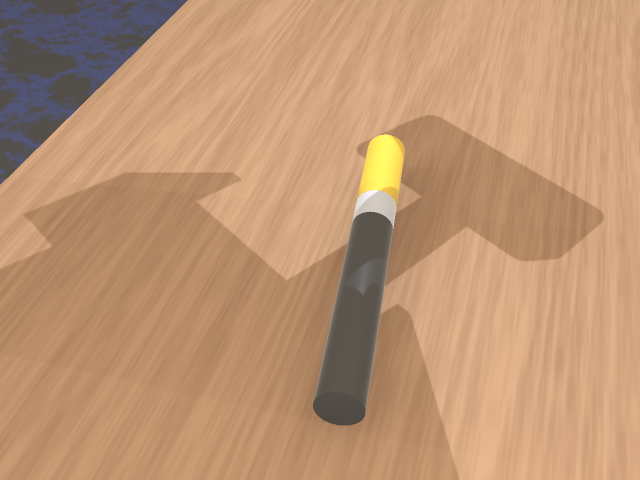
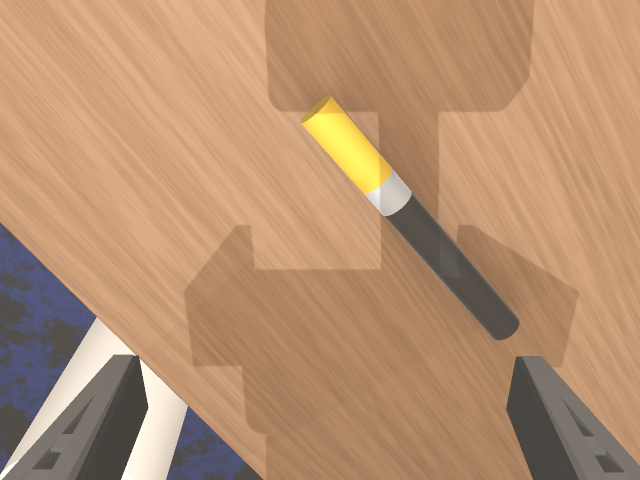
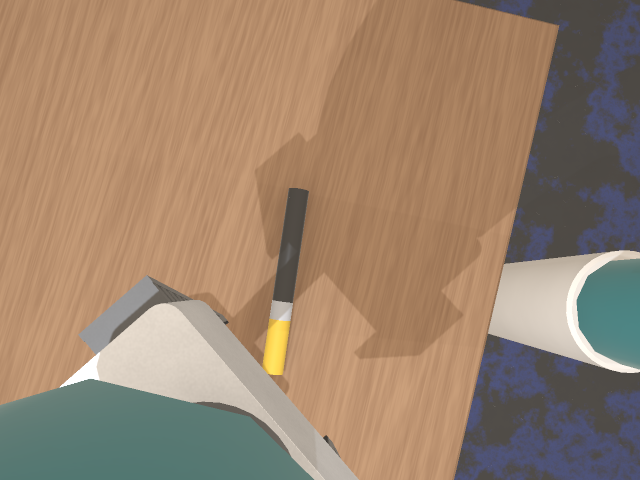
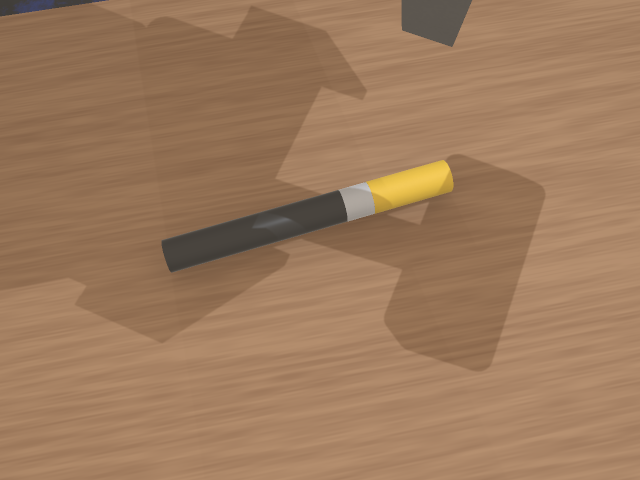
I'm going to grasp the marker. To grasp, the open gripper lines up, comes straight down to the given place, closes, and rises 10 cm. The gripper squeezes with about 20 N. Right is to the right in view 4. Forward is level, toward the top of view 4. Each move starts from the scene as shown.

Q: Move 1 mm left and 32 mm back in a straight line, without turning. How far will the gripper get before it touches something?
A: All the way

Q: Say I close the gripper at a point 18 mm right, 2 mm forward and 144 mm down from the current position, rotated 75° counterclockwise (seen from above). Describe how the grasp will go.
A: It slips out as the fingers close.

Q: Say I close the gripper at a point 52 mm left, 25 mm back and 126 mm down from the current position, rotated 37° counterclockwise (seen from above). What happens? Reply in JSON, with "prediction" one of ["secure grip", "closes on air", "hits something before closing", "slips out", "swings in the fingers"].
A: {"prediction": "closes on air"}
